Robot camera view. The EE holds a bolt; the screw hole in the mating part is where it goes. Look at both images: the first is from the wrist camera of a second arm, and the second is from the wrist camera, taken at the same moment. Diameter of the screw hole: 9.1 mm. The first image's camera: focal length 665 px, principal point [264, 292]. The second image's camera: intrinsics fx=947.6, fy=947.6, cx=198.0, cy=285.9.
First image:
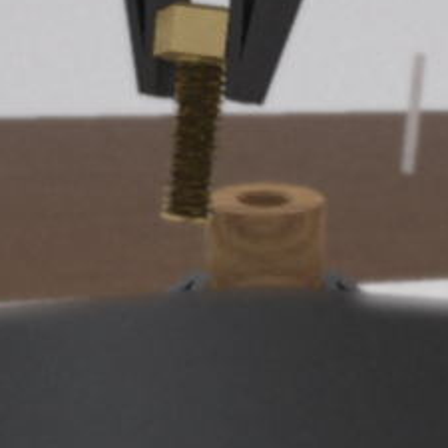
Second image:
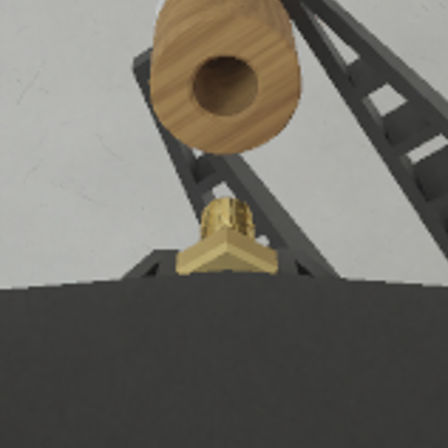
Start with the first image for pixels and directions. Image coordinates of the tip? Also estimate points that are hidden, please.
[187, 219]

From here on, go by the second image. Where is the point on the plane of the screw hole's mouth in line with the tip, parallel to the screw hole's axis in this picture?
[226, 214]

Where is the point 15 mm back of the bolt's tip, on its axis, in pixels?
[227, 257]

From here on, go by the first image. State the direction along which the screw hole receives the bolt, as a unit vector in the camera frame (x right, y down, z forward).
[0.00, 0.92, 0.40]

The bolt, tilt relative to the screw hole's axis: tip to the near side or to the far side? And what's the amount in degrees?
near side, 12°

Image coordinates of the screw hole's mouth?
[264, 198]

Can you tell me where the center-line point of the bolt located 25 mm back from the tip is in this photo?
[205, 43]

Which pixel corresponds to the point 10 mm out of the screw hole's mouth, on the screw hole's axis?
[264, 139]

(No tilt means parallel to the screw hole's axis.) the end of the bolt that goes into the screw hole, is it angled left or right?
left

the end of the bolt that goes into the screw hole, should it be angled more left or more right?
right

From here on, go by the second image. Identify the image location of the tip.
[227, 220]

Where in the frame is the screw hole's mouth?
[225, 89]

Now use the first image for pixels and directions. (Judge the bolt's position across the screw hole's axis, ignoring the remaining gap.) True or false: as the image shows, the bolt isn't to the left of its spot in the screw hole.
False

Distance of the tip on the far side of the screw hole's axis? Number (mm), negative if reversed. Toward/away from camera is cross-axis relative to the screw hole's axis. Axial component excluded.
-16.6

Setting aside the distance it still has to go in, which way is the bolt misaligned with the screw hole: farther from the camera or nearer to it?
Nearer

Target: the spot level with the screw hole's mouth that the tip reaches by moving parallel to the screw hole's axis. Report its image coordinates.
[187, 229]

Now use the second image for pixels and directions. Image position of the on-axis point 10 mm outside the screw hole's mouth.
[227, 123]
